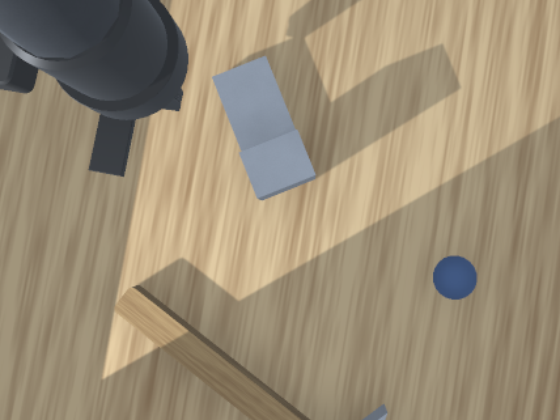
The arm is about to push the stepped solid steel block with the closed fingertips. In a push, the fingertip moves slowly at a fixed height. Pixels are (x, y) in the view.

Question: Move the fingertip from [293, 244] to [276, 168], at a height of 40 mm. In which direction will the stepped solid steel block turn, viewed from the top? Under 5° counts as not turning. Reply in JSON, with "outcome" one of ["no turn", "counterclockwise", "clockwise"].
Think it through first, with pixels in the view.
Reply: In the view, it goes mostly up.
The center of mass is at [270, 145].
The push's line passes through the center of mass.
Pushing up, through the center of mass, slides it with almost no turn.
Answer: {"outcome": "no turn"}
